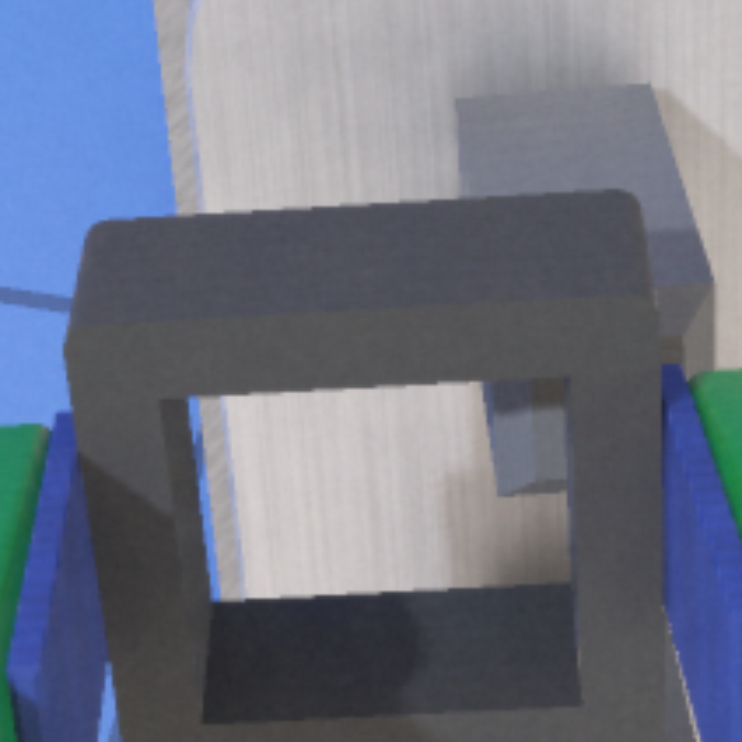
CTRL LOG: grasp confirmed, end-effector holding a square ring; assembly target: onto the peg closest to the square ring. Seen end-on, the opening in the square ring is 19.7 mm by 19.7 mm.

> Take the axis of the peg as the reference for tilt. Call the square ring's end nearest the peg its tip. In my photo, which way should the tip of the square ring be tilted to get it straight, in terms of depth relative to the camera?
Away from the camera
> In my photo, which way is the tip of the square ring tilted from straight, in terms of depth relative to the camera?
Toward the camera
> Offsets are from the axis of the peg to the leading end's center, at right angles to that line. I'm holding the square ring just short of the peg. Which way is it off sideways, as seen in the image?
Left.
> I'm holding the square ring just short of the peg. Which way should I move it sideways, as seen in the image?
Right.
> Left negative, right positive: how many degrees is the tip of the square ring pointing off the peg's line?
3°
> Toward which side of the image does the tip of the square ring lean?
Right
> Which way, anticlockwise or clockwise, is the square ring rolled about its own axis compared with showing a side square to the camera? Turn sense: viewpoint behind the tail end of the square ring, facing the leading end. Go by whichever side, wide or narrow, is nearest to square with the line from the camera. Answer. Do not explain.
Anticlockwise
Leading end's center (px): (378, 439)
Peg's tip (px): (608, 409)
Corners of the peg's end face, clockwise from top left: (529, 347), (683, 335), (685, 469), (535, 481)
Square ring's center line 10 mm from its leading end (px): (378, 545)
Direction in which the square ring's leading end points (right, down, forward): [0.02, -0.55, 0.84]
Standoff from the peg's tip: 2.7 mm
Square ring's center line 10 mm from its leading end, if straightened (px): (386, 535)
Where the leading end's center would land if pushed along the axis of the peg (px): (377, 415)
